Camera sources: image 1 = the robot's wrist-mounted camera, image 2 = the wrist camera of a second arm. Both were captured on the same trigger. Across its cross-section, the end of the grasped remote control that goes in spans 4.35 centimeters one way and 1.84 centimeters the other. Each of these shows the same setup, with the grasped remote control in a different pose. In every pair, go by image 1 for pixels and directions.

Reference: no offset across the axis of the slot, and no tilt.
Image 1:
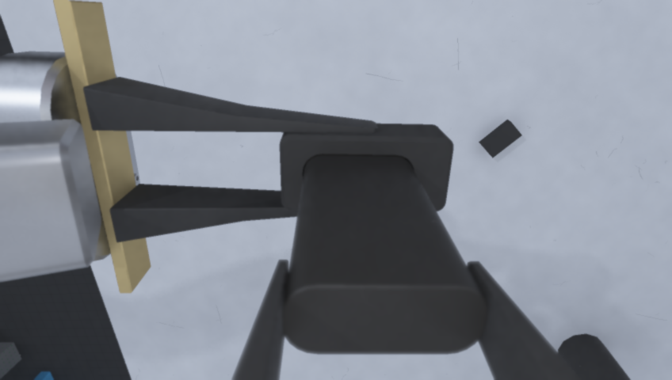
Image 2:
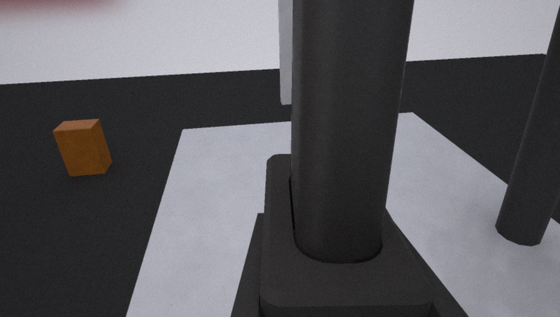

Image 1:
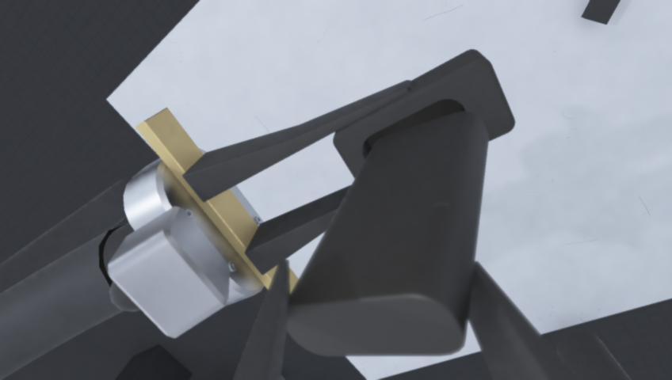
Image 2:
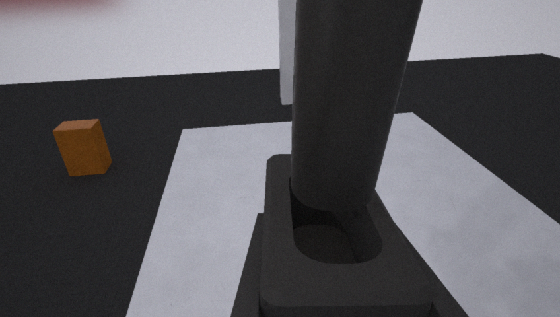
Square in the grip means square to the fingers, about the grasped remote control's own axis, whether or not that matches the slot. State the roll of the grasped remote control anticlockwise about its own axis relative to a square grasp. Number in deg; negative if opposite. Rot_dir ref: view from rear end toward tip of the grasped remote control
+32
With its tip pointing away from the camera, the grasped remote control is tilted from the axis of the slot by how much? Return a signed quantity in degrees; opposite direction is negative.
-5
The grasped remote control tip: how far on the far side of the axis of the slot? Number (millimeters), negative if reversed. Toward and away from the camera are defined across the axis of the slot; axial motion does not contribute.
-1.6
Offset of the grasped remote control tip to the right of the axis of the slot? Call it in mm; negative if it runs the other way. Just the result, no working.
+4.3
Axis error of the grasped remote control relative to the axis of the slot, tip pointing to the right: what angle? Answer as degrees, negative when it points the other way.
+15
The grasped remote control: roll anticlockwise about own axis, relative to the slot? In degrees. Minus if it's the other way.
-3
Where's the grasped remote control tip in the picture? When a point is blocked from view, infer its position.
(427, 146)
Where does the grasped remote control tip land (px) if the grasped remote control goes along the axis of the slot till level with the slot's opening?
(424, 132)
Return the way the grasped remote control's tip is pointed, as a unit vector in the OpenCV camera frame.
[0.34, -0.56, 0.75]

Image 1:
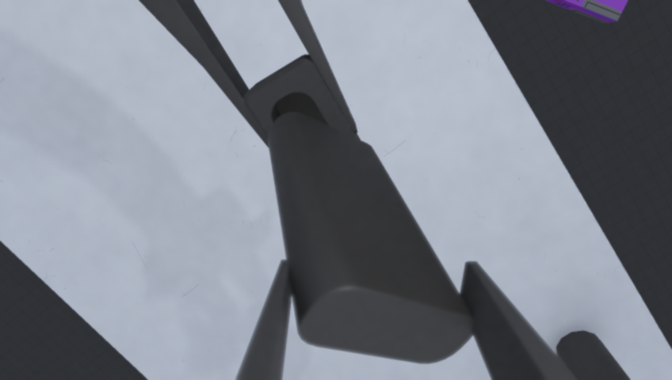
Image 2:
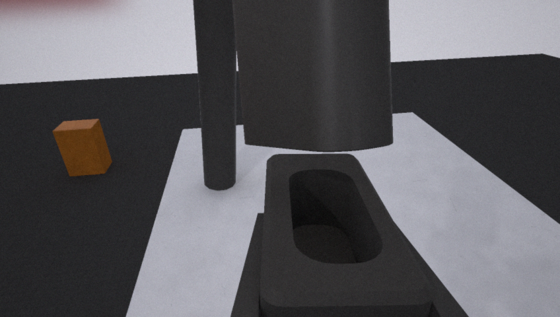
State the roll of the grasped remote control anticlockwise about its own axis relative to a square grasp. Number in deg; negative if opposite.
-29
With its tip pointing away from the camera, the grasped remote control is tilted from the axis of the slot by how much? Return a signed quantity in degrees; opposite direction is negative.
-10
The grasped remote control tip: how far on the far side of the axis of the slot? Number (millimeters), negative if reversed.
-3.4
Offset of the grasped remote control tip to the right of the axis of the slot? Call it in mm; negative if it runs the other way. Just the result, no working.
+4.7
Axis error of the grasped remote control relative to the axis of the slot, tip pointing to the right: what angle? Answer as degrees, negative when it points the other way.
-12
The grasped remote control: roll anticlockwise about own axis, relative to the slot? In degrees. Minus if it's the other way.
+31
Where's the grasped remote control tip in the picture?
(323, 148)
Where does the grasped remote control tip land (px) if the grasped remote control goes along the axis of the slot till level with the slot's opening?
(324, 136)
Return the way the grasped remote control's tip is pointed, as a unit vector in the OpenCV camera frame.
[-0.21, -0.56, 0.80]
